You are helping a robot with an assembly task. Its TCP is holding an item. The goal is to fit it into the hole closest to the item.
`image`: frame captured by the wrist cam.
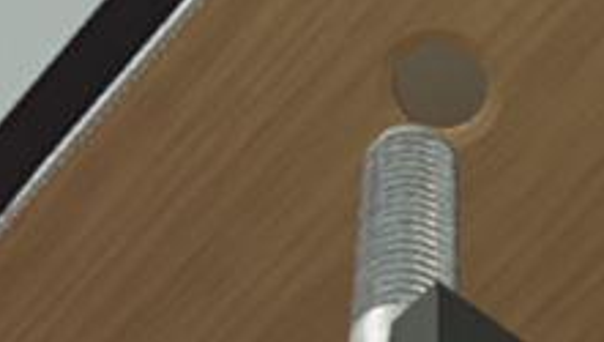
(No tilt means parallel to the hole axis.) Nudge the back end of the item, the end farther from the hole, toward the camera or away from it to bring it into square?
Toward the camera
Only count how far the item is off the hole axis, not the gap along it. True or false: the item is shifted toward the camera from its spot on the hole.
False
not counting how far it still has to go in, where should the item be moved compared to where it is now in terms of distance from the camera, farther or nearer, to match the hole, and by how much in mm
nearer, 3.7 mm
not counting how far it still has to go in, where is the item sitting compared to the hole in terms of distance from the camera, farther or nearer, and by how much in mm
farther, 3.7 mm
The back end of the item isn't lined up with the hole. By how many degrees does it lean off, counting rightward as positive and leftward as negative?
+9°
